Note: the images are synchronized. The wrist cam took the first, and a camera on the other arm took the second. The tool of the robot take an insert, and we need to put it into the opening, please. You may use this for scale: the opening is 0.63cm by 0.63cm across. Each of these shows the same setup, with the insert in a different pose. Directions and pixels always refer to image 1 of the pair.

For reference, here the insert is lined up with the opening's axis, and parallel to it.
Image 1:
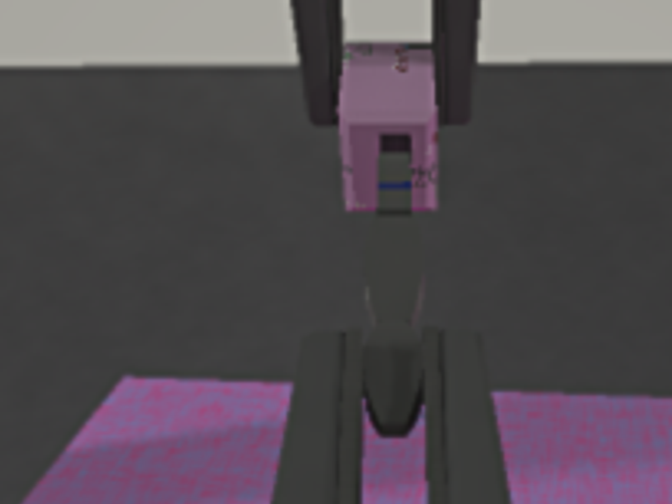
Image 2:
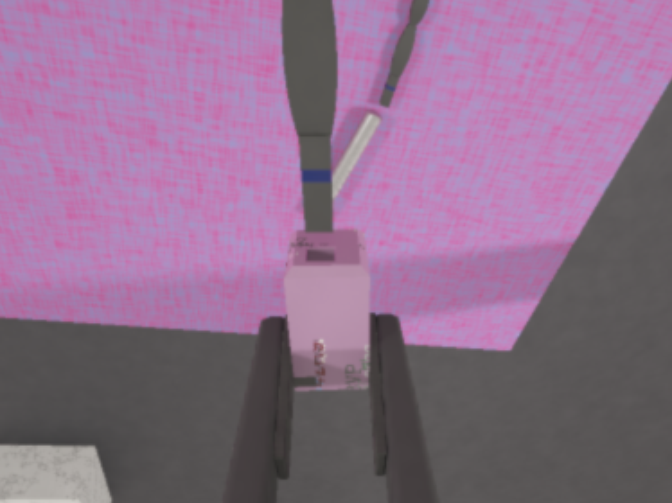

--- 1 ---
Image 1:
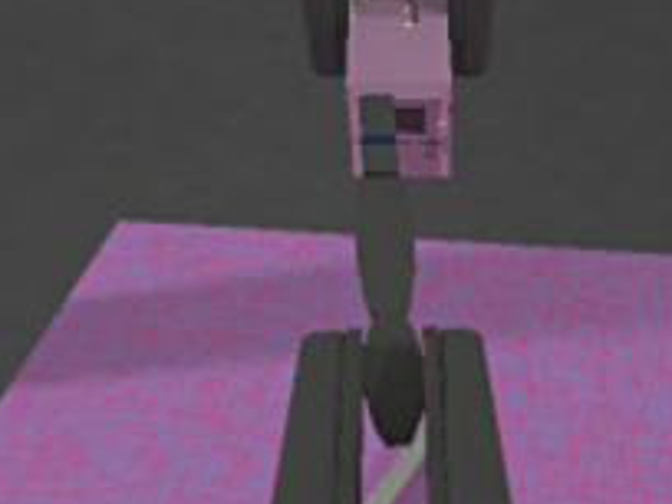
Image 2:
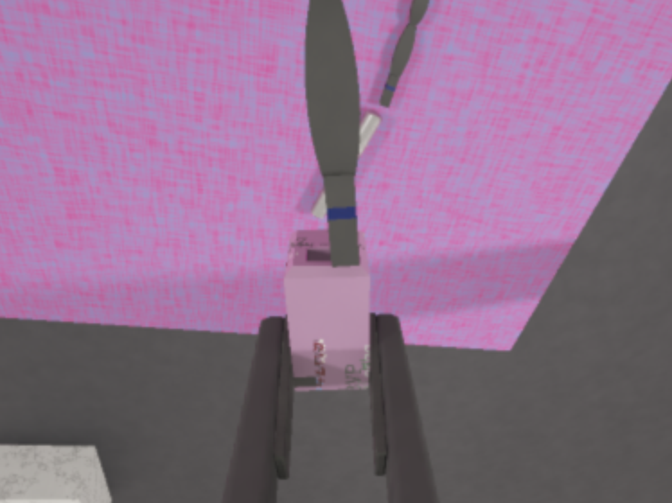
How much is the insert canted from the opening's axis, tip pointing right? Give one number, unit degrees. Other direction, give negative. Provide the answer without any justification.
-3

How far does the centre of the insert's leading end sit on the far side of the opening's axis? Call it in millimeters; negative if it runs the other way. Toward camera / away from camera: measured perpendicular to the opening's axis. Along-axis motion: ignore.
-3.5
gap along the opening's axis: 0.3 mm

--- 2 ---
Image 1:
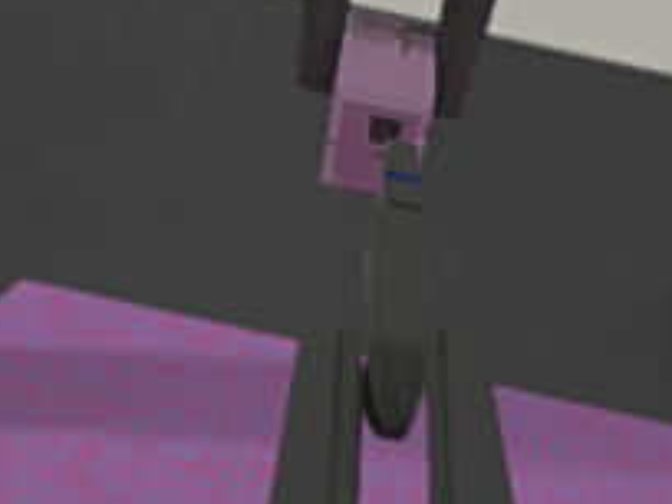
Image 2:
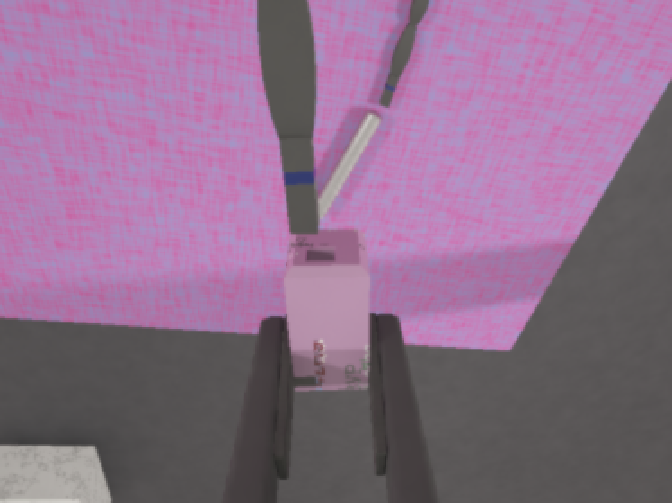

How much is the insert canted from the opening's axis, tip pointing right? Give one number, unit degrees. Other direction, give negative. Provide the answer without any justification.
-1

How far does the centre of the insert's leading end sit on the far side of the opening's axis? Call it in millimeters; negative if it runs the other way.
0.3
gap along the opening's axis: 6.2 mm
